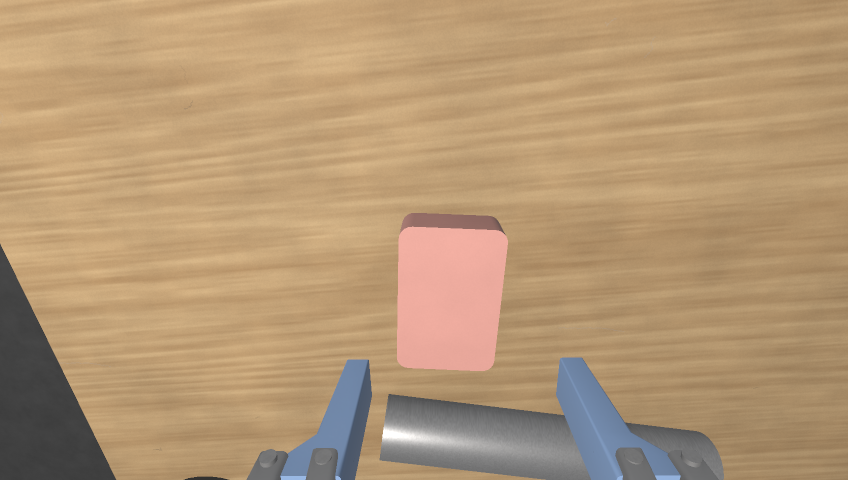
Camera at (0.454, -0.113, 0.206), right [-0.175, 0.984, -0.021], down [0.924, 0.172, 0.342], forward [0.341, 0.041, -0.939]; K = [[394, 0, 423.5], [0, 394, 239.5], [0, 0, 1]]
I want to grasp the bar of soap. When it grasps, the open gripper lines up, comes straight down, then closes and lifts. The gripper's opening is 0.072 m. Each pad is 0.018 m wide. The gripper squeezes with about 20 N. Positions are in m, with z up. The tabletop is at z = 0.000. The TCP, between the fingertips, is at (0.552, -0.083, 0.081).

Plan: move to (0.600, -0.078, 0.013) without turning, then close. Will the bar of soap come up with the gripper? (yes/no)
no

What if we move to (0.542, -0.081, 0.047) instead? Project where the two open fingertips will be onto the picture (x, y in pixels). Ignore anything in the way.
(388, 312) and (546, 310)

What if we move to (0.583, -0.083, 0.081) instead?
(360, 438) and (535, 438)

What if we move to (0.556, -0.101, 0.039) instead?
(346, 321) and (493, 319)

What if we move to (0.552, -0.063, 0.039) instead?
(422, 326) and (570, 324)

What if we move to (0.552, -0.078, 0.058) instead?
(388, 345) and (552, 343)

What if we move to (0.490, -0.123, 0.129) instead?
(192, 268) and (525, 262)
